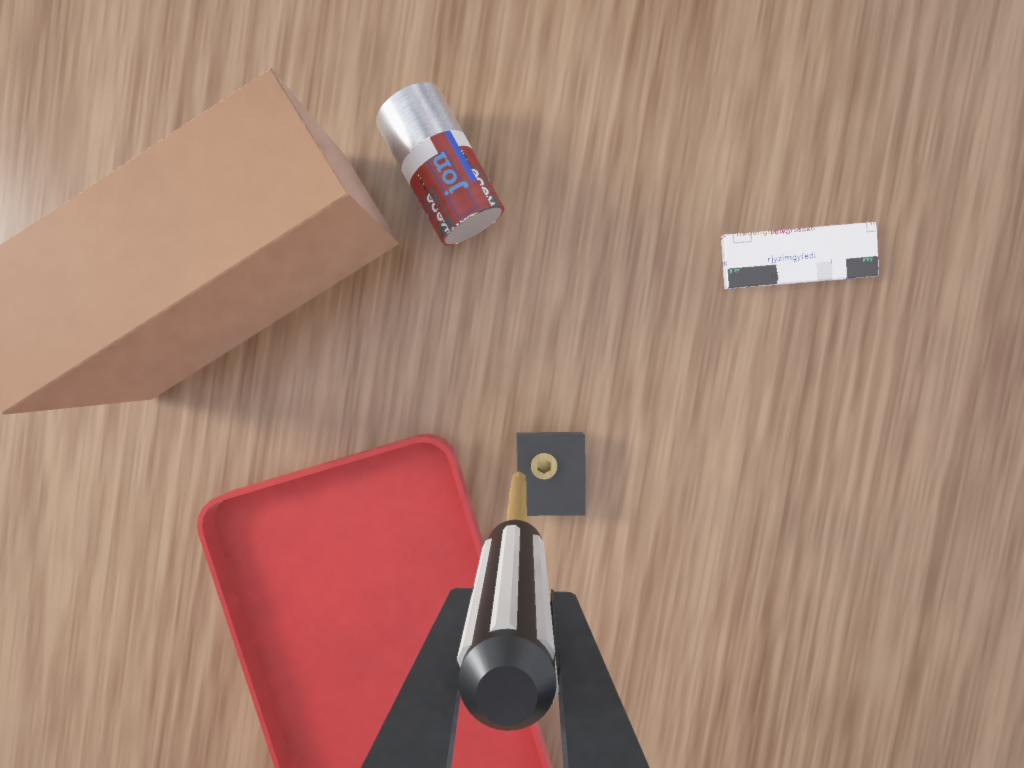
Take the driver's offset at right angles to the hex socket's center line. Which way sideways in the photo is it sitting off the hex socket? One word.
left

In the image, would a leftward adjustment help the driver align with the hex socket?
No

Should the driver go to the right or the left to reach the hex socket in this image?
The right
